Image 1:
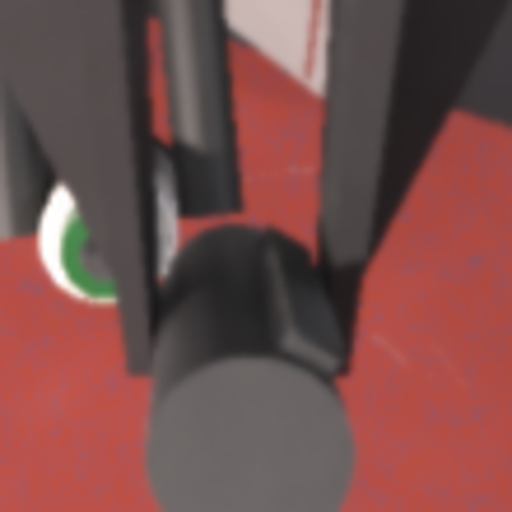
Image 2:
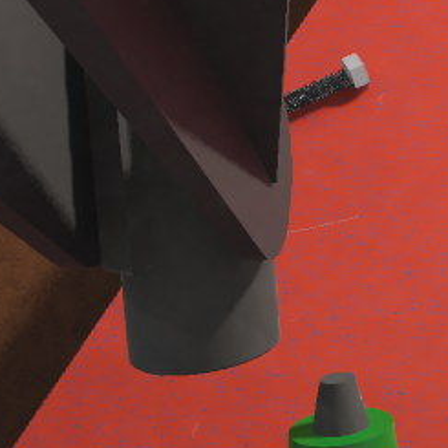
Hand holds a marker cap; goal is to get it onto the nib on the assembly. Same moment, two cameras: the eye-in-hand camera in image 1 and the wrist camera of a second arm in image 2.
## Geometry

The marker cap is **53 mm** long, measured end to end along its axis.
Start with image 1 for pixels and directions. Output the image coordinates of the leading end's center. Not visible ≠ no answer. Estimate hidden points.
(233, 294)
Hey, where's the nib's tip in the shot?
(103, 266)
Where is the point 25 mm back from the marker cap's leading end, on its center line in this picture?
(239, 356)
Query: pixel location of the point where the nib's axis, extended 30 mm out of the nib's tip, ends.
(85, 355)
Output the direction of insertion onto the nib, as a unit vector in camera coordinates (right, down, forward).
[-0.10, -0.38, 0.92]
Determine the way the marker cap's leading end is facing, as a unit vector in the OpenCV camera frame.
[-0.09, -0.33, 0.94]
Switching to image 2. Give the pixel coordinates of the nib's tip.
(337, 377)
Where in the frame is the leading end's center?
(206, 348)
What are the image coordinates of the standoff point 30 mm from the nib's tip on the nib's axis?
(312, 84)
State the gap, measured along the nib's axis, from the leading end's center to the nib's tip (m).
0.003
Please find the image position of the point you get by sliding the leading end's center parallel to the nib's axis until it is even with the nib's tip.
(208, 378)
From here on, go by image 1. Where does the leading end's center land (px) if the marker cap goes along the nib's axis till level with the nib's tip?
(232, 285)
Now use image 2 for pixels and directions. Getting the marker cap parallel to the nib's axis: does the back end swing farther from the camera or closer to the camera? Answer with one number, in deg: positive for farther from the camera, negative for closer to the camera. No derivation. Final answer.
+3.3
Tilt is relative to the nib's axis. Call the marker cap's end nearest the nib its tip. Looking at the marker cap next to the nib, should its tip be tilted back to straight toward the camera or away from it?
Its tip should be tilted back toward the camera.
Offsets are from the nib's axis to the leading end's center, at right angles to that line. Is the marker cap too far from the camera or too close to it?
Too far from the camera, by 6 mm.
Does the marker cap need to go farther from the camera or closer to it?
Closer to the camera, by 6 mm.
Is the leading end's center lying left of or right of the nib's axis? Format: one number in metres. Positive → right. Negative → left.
-0.013
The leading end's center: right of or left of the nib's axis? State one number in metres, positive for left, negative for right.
+0.013
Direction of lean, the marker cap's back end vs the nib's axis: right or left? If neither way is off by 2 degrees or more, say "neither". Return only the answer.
neither
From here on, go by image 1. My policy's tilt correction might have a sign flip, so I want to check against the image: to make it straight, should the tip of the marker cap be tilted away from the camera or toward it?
The tip should be tilted toward the camera.
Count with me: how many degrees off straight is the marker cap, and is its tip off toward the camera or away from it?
3.3 degrees, away from the camera.
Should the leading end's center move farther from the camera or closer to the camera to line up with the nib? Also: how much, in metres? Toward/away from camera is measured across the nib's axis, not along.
0.002 m closer
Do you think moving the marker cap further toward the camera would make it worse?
No
